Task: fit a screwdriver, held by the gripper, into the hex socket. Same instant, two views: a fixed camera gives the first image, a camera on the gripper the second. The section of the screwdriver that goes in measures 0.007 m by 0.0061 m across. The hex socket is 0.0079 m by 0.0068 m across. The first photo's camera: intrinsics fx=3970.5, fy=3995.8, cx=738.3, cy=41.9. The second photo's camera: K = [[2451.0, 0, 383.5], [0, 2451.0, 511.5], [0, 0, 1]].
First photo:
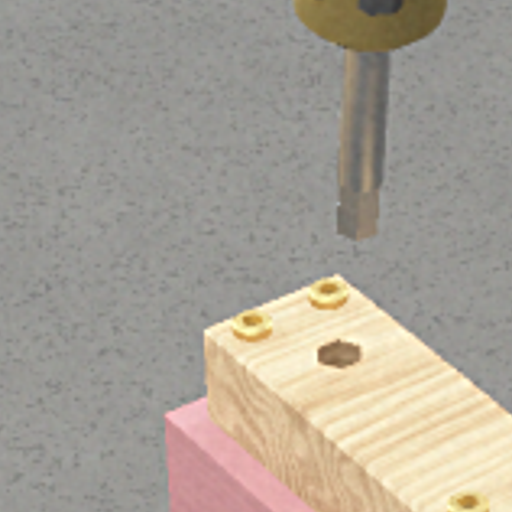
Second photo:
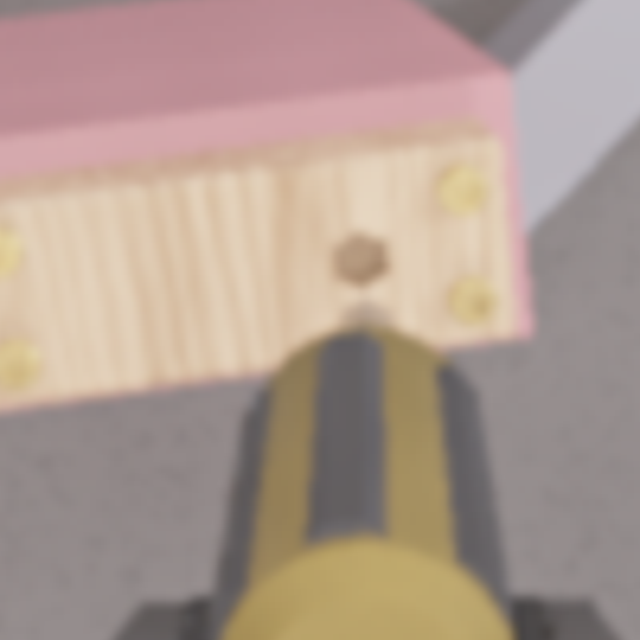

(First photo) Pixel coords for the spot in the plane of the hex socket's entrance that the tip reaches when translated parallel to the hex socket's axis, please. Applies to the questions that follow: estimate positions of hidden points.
(361,359)
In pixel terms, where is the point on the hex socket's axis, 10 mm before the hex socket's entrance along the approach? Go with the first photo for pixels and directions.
(337,300)
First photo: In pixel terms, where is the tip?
(357,228)
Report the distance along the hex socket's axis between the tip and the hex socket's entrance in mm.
24.0 mm
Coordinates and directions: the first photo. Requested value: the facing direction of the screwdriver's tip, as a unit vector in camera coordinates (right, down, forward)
[-0.10, 0.78, 0.61]
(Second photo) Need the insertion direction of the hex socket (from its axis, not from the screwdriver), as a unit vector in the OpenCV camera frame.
[-0.15, -0.31, 0.94]
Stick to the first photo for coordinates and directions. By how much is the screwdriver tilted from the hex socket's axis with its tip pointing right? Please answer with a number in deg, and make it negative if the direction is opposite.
-4
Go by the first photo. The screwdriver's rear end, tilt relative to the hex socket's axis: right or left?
right
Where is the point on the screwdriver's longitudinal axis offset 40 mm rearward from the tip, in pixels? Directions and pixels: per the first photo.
(368,16)
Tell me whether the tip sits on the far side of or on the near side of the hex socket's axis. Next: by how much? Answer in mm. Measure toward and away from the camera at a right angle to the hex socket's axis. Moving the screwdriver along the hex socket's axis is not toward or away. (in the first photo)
near side, 1.6 mm
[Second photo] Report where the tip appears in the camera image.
(366,325)
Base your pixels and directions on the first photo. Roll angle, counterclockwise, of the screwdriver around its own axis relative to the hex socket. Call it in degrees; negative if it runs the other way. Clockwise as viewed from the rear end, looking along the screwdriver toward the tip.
-6
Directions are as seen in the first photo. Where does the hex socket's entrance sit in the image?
(339,354)
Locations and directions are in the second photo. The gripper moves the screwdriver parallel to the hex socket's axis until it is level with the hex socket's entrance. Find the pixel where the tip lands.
(337,278)
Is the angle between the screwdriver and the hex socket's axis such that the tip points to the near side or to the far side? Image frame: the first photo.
far side
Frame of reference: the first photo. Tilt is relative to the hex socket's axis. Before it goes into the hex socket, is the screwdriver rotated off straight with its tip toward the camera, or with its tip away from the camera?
It's rotated with its tip away from the camera.
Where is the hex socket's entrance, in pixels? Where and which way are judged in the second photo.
(361,260)
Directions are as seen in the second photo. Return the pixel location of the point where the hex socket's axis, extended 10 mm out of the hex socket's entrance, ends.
(373,278)
